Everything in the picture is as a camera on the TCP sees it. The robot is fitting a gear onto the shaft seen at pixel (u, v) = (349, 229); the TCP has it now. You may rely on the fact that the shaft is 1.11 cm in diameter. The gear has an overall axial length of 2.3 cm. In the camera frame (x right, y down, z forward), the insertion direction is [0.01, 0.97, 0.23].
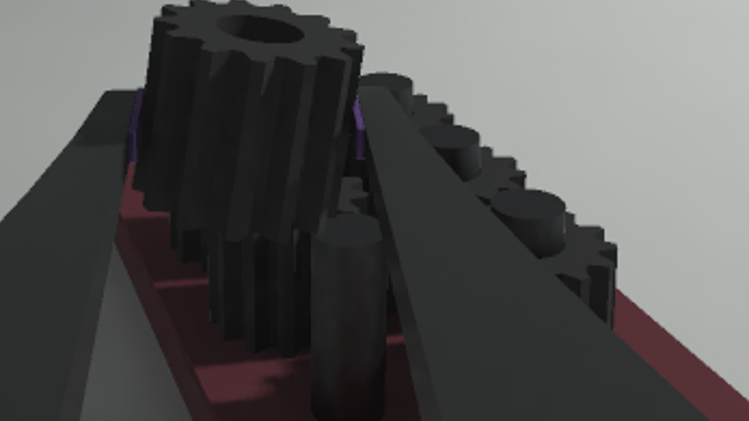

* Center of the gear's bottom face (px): [234, 196]
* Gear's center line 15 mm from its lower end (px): [251, 86]
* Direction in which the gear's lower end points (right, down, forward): [-0.14, 0.97, 0.21]
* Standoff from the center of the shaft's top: 13.3 mm
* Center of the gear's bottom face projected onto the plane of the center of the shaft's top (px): [236, 290]
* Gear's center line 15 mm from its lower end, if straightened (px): [233, 86]
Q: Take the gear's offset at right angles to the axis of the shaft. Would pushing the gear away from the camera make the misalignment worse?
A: No
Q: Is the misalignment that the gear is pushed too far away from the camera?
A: No
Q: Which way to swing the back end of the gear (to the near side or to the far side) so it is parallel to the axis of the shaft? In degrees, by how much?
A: 1 deg to the near side
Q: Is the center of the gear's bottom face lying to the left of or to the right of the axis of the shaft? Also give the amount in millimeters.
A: 15.6 mm left
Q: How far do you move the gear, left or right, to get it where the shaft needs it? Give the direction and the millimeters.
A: 15.6 mm right
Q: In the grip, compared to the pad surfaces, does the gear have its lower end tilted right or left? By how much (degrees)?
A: 9 deg left
